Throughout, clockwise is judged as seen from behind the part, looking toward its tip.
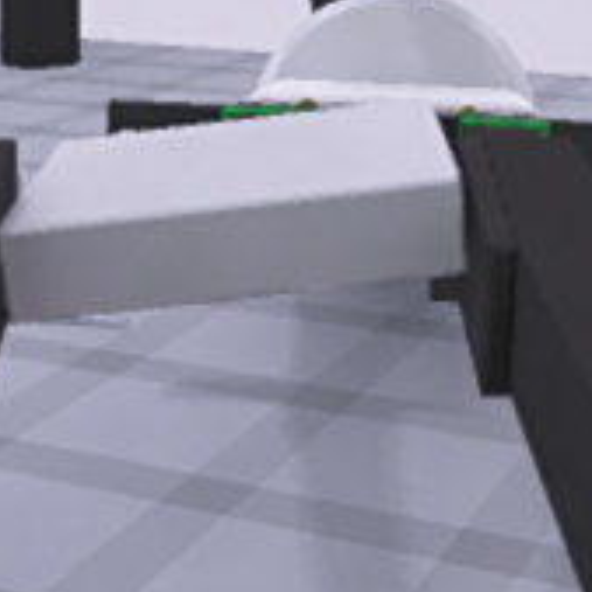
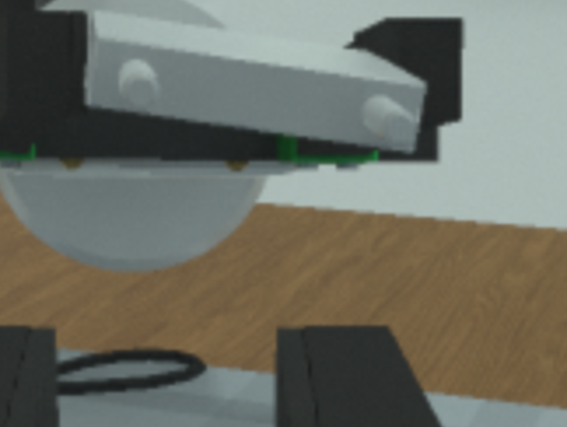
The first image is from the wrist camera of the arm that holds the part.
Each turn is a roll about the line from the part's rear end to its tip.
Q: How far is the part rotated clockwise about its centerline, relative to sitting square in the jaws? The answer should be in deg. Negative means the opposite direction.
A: -7
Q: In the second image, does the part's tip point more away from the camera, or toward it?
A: toward
